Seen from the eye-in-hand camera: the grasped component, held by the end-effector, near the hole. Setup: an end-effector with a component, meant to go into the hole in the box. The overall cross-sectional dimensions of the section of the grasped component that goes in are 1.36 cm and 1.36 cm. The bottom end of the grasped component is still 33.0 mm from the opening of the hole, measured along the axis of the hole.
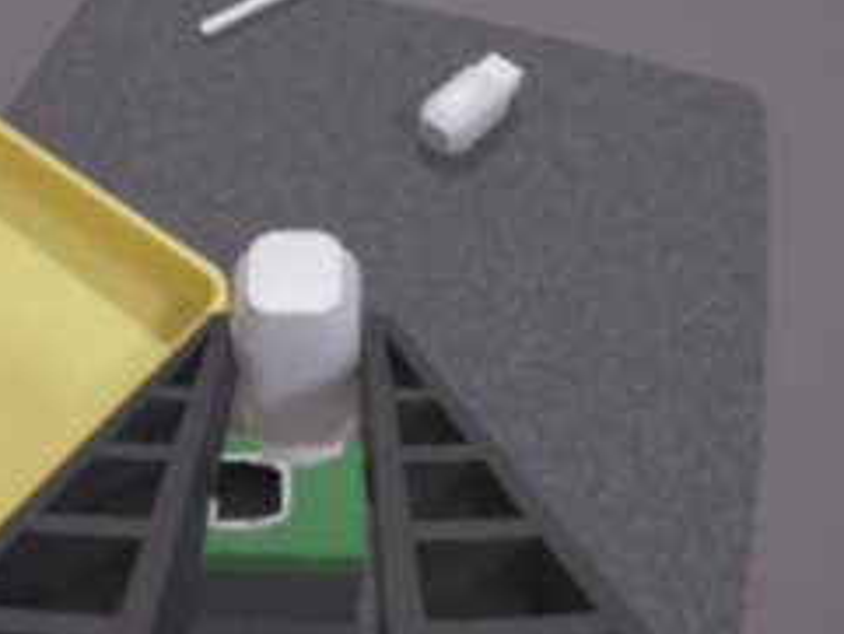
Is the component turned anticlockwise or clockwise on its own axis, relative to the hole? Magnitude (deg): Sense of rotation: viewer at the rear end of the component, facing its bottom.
Anticlockwise, 1°
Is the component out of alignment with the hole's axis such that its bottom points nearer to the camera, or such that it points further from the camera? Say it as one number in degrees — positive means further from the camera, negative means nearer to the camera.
-6
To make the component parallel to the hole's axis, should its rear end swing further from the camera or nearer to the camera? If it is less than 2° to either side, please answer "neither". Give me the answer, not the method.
Nearer
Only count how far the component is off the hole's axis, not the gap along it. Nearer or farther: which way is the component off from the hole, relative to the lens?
Nearer
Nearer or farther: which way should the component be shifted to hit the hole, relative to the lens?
Farther
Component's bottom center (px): (303, 430)
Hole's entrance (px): (249, 490)
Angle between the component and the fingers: 61°
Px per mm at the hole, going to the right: 4.9
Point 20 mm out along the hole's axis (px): (241, 455)
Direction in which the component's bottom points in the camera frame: [0.00, 0.65, 0.76]
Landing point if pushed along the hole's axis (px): (306, 493)
